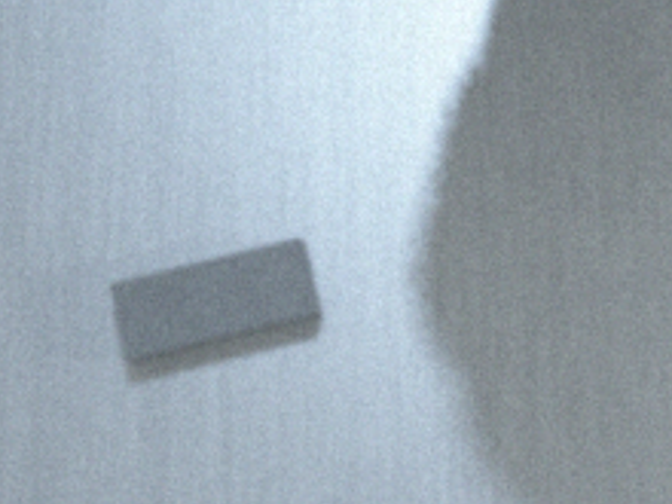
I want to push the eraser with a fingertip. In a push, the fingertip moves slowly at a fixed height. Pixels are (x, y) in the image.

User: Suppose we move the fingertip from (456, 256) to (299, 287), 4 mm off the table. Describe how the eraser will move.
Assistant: It slides along with almost no turn.
